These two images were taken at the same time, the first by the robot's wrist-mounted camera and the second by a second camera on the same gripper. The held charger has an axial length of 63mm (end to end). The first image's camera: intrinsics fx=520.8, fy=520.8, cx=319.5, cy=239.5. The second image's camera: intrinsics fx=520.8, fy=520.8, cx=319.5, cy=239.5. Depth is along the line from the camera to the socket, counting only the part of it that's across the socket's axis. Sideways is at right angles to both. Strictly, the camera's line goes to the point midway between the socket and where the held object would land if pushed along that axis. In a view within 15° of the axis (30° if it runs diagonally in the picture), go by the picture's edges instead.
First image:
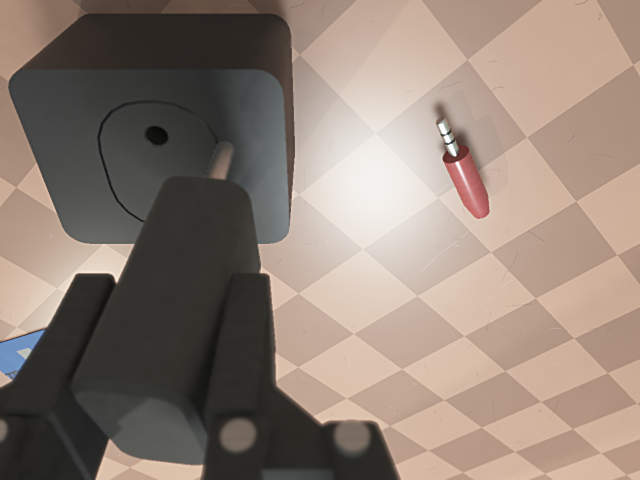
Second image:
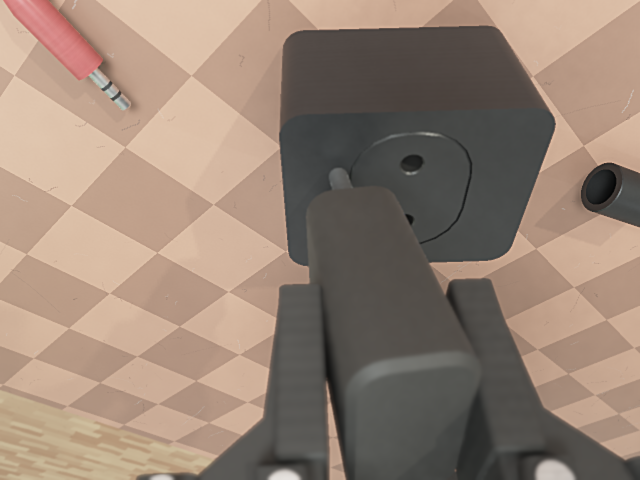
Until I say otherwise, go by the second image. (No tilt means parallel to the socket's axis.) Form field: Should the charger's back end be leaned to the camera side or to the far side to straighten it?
The back end should be leaned 9° to the far side.

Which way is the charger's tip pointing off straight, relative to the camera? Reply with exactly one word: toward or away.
away

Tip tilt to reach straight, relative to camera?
9° toward the camera.

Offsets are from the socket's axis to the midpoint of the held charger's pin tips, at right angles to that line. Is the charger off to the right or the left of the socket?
It's off to the left.

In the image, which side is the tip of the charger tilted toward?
Left
